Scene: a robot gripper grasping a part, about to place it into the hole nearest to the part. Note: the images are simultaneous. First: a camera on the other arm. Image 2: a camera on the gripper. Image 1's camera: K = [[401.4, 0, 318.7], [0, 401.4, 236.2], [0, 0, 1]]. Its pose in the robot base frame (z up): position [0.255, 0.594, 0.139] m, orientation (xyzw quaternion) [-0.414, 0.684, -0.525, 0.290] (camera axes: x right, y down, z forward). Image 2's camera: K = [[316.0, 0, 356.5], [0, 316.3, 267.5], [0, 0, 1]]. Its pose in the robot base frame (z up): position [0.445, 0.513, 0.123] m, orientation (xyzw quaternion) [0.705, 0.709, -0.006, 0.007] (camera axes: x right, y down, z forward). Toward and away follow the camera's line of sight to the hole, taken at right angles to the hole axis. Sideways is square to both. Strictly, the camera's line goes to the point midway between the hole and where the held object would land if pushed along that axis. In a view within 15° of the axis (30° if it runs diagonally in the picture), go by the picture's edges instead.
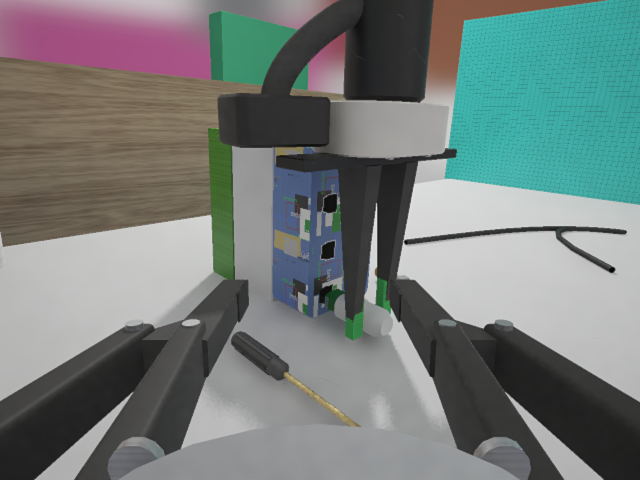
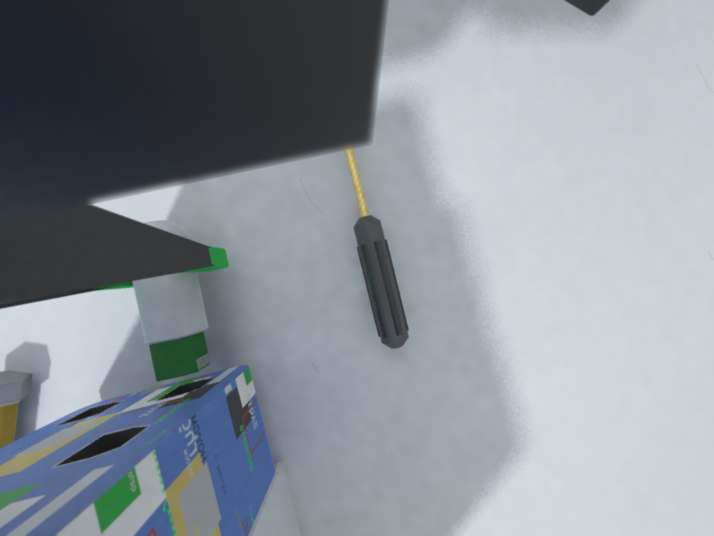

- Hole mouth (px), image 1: (325, 294)
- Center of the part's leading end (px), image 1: (331, 298)
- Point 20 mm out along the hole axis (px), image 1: (346, 303)
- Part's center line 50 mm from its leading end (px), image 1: (384, 325)
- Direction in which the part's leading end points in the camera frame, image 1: [-0.66, -0.23, 0.71]
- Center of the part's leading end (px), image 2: (186, 371)
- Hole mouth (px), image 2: (188, 388)
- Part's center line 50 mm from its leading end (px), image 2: (156, 230)
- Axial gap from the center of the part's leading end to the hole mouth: 5.4 mm
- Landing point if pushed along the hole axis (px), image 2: (190, 386)
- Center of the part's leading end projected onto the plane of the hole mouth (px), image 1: (325, 296)

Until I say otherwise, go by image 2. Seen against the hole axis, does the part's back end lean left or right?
Right

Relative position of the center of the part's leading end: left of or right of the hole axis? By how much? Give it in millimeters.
Right, 0.7 mm

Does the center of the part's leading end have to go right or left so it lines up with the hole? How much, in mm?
Left, 0.7 mm

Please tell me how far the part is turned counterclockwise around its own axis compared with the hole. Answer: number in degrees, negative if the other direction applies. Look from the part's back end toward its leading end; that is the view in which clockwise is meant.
+1
